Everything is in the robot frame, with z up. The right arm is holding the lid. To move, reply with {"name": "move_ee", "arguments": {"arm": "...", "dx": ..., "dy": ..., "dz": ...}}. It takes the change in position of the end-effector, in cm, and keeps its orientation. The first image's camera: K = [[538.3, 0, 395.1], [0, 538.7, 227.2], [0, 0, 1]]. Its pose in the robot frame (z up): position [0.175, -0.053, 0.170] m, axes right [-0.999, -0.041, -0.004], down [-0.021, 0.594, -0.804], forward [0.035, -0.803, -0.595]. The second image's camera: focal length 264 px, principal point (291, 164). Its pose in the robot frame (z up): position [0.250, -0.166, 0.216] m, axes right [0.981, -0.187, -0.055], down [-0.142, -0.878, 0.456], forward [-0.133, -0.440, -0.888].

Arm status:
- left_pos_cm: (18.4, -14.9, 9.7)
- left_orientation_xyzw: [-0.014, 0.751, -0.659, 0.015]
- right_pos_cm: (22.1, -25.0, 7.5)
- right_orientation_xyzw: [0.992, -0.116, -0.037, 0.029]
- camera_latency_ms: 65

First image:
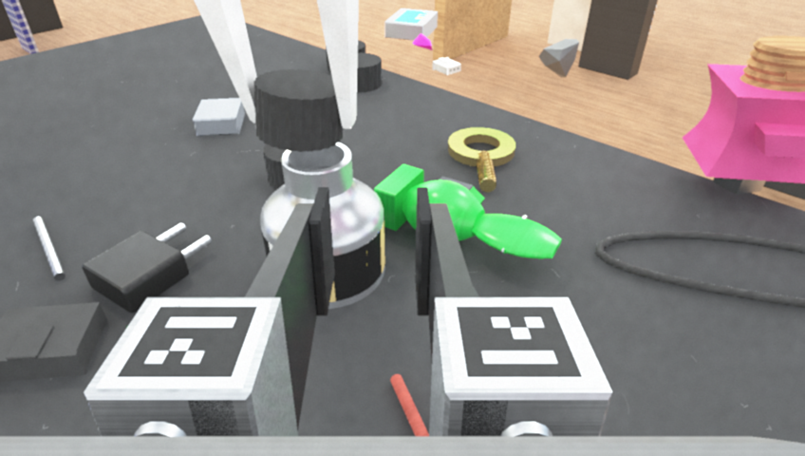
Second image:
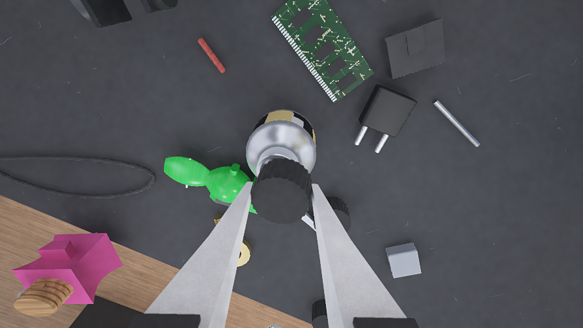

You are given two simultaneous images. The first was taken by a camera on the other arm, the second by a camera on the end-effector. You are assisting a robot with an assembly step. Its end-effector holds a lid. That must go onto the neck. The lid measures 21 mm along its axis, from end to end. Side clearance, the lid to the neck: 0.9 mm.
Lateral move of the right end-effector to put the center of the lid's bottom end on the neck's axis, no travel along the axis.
{"name": "move_ee", "arguments": {"arm": "right", "dx": -0.6, "dy": 0.1, "dz": 0.0}}
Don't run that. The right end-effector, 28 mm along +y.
{"name": "move_ee", "arguments": {"arm": "right", "dx": 0.0, "dy": 2.8, "dz": 0.0}}
